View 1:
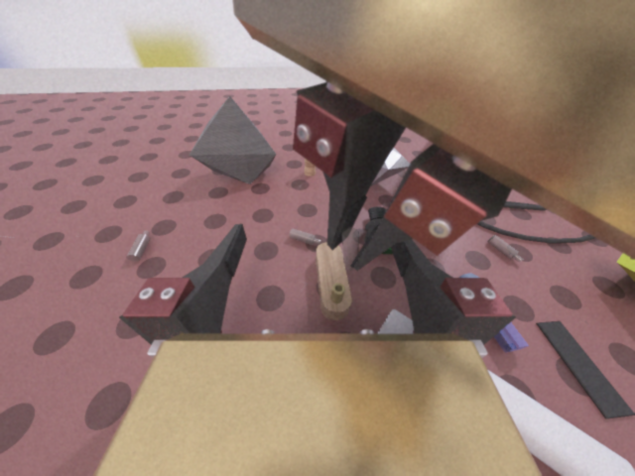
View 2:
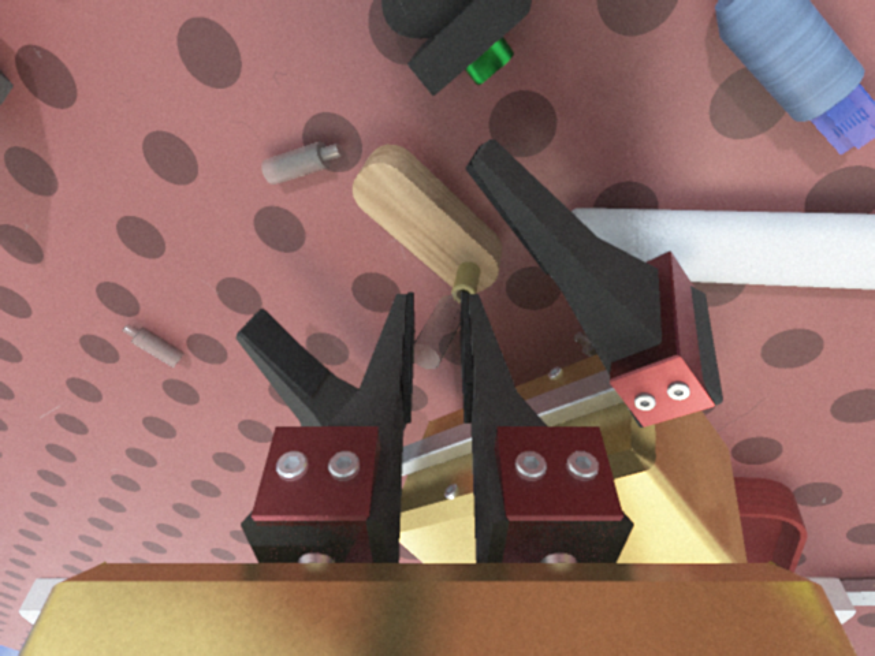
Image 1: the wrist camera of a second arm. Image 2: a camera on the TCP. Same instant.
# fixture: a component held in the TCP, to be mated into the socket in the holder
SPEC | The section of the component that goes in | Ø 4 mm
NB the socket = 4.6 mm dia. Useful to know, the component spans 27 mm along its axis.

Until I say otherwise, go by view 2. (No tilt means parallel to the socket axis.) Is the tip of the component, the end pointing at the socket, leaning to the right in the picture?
Yes
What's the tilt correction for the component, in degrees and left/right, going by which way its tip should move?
11° left
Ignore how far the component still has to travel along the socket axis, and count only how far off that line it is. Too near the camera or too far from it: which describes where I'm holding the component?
Too near the camera.
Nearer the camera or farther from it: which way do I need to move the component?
Farther from it.
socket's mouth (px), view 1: (338, 288)
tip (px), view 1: (350, 268)
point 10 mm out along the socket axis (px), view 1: (340, 279)
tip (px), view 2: (459, 295)
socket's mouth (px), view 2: (463, 294)
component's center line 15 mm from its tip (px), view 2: (441, 327)
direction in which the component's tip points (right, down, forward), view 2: [0.35, -0.63, 0.70]
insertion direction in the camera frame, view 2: [0.17, -0.66, 0.73]
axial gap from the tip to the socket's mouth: 0.0116 m
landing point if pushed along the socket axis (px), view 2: (464, 271)
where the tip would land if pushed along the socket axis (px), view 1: (347, 278)
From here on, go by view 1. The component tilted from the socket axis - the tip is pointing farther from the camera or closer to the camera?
closer
